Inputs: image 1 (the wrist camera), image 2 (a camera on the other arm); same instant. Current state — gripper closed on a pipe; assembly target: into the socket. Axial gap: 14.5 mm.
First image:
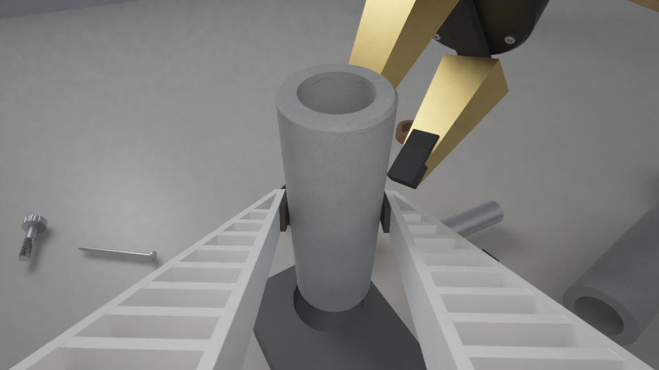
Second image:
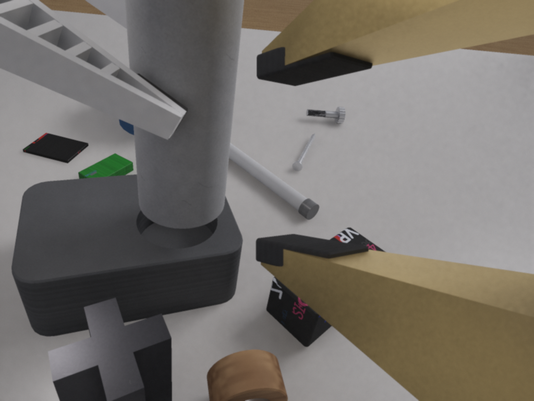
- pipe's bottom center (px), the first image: [333, 277]
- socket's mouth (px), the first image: [328, 297]
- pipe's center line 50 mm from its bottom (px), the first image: [334, 210]
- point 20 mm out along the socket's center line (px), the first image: [328, 276]
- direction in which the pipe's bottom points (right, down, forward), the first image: [0.01, 0.70, 0.71]
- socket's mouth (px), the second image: [177, 220]
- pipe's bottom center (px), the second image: [182, 200]
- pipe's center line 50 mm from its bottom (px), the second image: [184, 90]
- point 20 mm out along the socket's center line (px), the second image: [178, 185]
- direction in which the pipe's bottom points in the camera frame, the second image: [-0.14, 0.78, 0.61]
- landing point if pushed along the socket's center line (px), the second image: [182, 225]
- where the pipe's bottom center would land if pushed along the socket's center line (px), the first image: [333, 291]

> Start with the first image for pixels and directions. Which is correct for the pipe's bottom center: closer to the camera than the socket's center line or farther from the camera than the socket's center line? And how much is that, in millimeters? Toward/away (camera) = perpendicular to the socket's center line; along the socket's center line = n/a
farther, 3.0 mm

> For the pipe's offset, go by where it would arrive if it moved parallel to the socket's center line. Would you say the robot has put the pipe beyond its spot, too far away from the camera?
Yes

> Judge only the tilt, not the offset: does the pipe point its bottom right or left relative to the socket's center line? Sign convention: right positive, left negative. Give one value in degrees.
0

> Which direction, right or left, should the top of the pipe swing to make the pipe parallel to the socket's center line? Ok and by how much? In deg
0°

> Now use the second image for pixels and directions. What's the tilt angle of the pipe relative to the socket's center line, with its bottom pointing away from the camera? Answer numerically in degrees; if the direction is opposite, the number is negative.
0
